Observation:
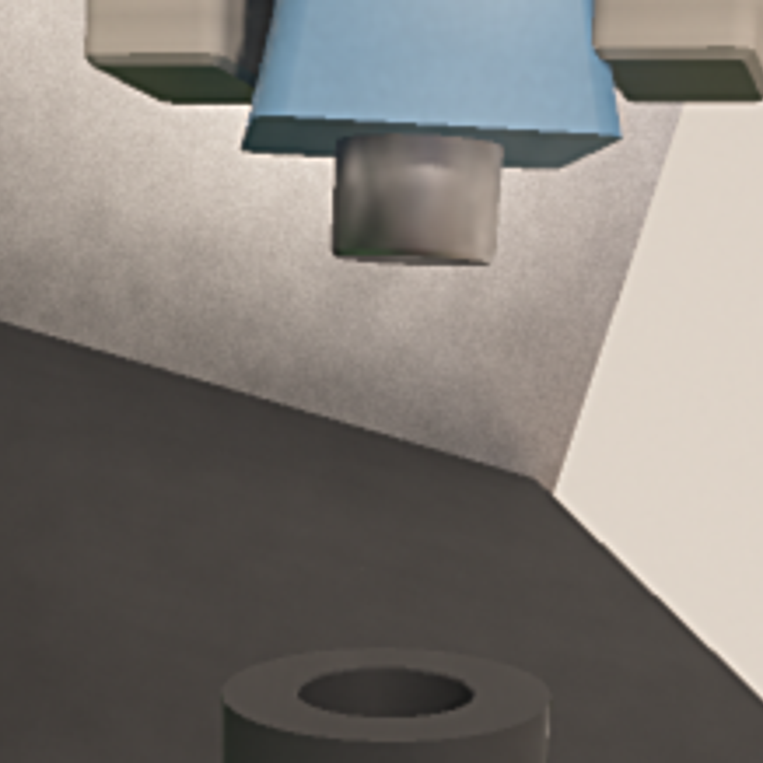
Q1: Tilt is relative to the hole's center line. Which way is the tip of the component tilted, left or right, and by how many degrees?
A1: Left, 2 degrees

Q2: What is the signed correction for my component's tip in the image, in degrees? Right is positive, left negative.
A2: 2°

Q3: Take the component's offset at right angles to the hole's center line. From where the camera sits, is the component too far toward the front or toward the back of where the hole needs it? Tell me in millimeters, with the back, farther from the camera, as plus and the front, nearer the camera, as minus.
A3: +4.0 mm

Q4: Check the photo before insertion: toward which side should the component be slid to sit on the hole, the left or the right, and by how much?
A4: The left, 1.0 mm

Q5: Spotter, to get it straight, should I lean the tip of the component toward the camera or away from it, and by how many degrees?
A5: Away from the camera, 7°

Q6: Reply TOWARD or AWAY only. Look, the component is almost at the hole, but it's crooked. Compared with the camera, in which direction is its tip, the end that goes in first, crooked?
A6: TOWARD
